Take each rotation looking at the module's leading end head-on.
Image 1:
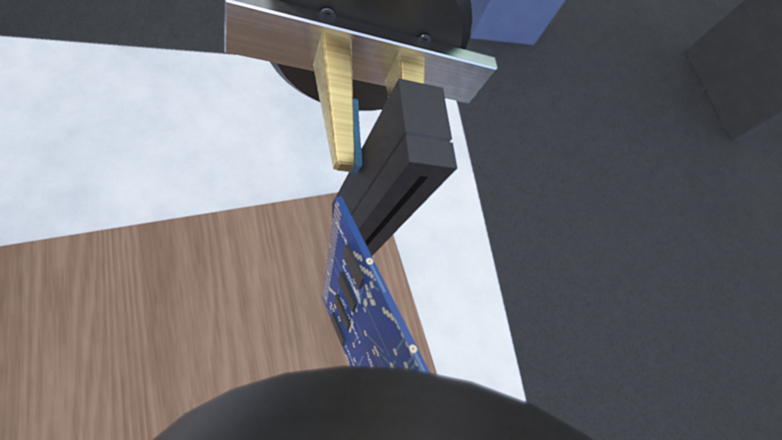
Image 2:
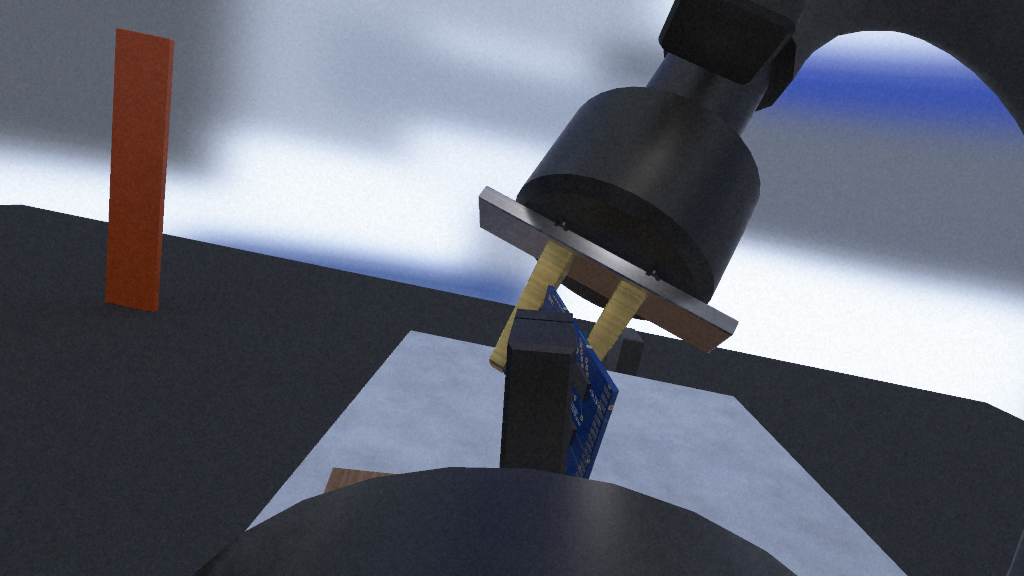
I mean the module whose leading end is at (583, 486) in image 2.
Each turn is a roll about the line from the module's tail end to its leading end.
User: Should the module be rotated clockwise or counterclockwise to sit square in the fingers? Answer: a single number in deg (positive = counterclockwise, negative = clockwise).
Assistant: -14
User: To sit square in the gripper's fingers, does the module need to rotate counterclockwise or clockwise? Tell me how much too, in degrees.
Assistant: clockwise, 14 degrees
